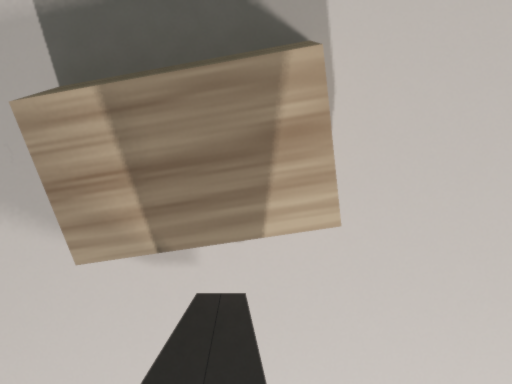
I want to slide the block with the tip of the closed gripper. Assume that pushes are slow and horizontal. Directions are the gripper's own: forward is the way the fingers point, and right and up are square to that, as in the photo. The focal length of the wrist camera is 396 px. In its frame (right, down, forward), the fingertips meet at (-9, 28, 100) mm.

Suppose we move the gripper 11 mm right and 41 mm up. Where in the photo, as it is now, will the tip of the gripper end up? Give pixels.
(268, 148)

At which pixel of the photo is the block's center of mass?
(192, 152)

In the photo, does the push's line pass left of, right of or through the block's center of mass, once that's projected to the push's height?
Right of it

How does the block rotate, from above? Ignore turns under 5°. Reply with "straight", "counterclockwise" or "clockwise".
counterclockwise

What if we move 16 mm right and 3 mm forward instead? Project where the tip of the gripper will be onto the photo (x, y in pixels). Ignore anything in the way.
(286, 297)
